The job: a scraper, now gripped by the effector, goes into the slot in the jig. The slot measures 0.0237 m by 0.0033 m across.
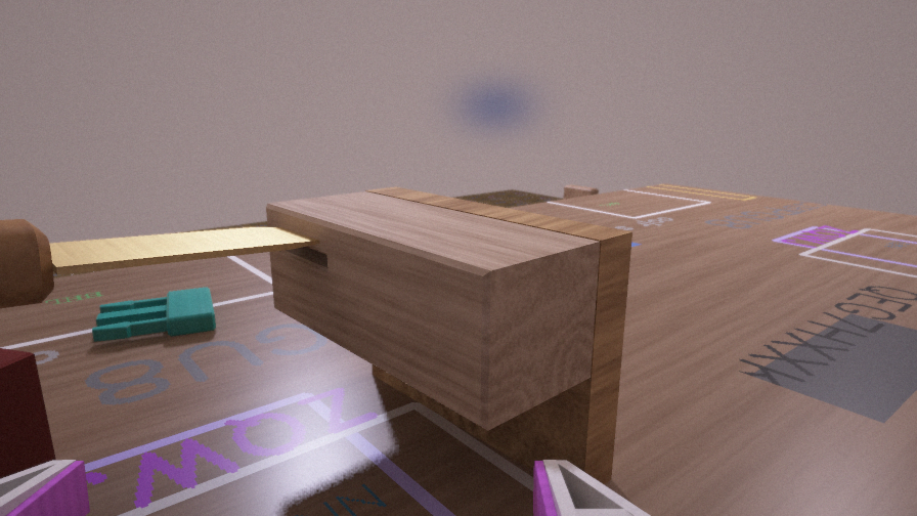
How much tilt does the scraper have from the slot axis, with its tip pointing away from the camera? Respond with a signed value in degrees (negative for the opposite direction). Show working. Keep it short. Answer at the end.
If it were straight, the scraper would be seen about 64° from end-on
It's seen about 62° from end-on
Its back end leans 64 - 62 = 2° closer to the camera, so its tip points farther from the camera
=> 2
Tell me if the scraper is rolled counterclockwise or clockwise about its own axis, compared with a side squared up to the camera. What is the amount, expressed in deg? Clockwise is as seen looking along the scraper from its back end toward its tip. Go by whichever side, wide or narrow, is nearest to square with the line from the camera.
12° clockwise
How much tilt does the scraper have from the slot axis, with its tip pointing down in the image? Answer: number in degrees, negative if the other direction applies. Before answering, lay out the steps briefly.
Tip at [299, 235]
50 mm back along its center line: [60, 257]
If it were straight, that would be at [62, 273]
The difference has a component of 16.3 px up in the image
At about 5.24 px/mm, that's 16.3 / 5.24 = 3.1 mm
Its back end leans asin(3.1 / 50) = 4° that way, so its tip points down in the image
=> 4
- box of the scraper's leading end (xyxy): [281, 227, 319, 243]
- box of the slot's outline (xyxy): [279, 238, 326, 269]
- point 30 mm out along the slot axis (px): [175, 276]
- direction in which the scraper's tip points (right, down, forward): [0.72, -0.11, 0.68]
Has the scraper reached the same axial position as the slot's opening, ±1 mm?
yes
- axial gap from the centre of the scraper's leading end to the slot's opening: 0.3 mm
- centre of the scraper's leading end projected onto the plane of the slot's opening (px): [300, 234]
